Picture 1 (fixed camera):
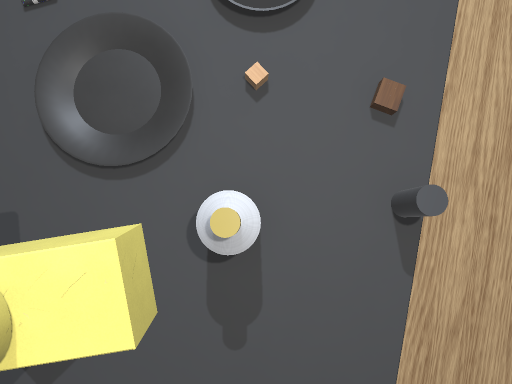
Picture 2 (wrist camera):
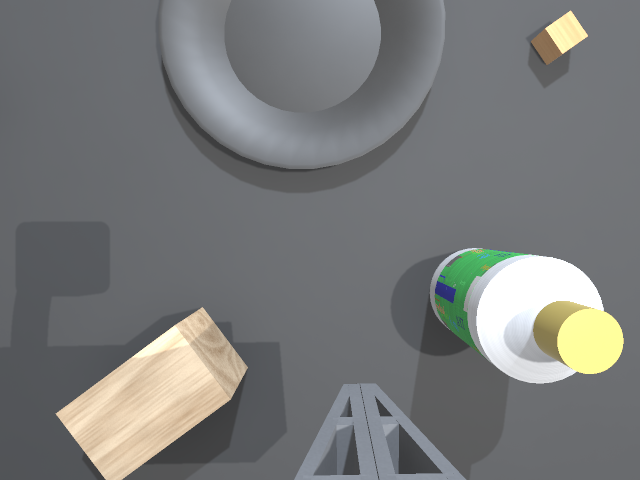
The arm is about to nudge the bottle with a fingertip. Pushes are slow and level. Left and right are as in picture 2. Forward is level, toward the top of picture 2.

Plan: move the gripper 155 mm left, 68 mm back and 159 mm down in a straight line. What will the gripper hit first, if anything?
The block
